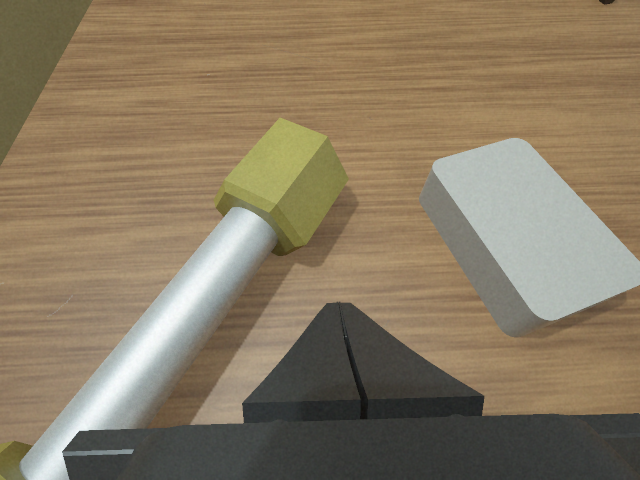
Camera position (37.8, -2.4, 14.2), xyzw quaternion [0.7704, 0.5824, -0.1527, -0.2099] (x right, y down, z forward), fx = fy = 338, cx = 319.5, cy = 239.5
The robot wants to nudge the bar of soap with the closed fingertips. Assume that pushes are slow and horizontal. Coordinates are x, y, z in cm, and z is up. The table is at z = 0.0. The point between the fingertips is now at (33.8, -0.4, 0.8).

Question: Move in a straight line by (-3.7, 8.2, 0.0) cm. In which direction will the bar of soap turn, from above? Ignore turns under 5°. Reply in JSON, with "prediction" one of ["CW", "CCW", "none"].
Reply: {"prediction": "CW"}

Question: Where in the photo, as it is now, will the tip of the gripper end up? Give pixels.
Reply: (472, 197)
